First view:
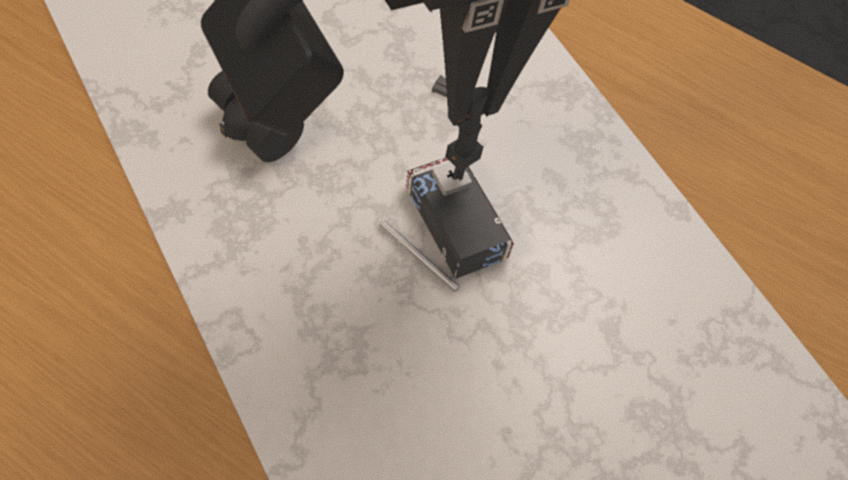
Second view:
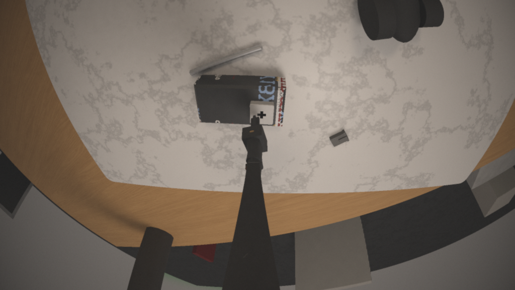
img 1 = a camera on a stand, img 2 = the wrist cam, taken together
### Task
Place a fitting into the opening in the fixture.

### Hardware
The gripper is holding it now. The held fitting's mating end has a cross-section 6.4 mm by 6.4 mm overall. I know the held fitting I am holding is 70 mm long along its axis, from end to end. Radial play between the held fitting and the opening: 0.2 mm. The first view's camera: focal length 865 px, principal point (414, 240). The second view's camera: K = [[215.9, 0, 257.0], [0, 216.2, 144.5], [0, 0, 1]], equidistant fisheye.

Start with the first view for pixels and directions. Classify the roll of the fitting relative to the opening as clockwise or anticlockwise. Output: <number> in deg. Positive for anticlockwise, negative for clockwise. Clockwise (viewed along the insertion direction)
+16
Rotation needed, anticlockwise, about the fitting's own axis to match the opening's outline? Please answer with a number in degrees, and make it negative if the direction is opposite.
-16
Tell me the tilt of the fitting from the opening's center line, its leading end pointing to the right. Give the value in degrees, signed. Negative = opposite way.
-1
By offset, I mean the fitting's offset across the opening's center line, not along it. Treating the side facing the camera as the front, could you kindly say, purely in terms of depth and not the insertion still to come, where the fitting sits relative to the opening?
In front of it
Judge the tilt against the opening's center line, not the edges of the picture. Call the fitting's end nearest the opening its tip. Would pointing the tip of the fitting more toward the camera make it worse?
Yes
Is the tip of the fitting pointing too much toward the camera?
Yes
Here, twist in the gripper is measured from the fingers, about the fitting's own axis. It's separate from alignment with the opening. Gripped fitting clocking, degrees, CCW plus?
+15°
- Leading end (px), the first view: (458, 177)
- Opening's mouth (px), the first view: (452, 174)
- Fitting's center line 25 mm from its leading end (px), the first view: (464, 149)
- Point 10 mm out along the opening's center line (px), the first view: (454, 165)
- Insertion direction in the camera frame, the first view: [-0.08, 0.49, 0.87]
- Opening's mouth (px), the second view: (261, 114)
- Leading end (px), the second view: (255, 118)
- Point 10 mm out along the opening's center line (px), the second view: (260, 122)
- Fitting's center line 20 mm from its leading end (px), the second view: (255, 136)
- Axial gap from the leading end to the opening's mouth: 3 mm
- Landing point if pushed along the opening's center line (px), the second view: (255, 115)
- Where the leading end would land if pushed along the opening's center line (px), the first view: (457, 180)
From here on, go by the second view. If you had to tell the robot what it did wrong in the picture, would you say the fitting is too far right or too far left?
I'd say it's too far left.
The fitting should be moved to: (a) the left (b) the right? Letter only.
b
